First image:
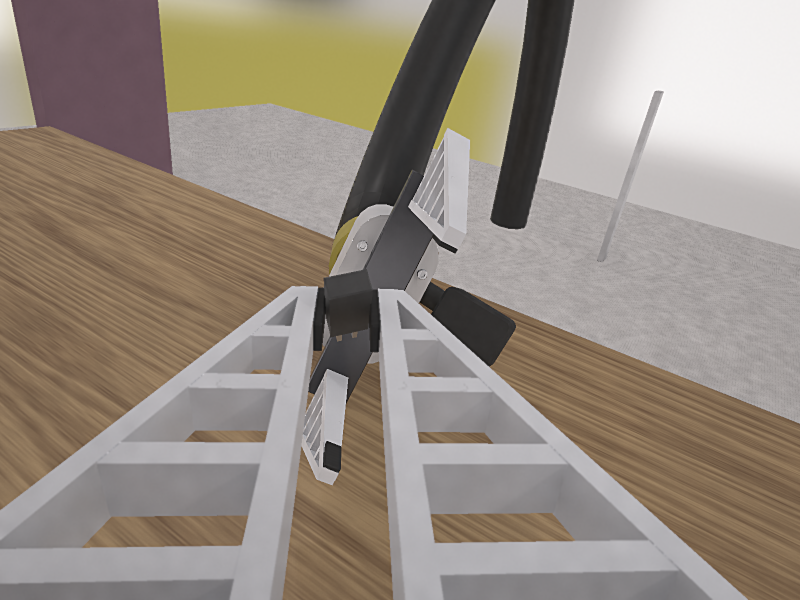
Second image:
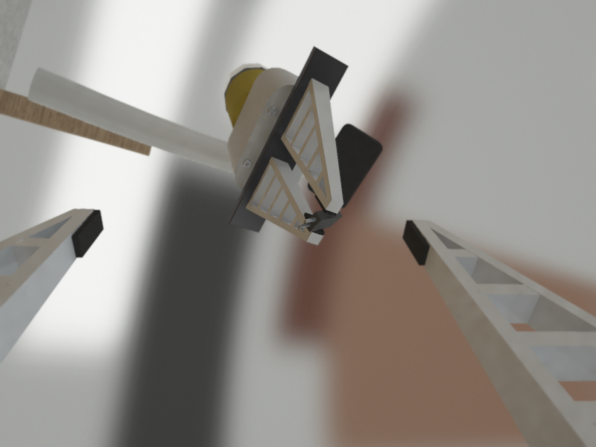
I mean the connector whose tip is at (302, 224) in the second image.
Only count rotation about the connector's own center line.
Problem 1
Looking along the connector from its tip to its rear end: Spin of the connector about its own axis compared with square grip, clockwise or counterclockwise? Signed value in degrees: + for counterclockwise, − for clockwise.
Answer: -15.1
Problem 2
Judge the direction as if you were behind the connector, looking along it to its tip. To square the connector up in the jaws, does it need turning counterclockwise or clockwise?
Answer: clockwise
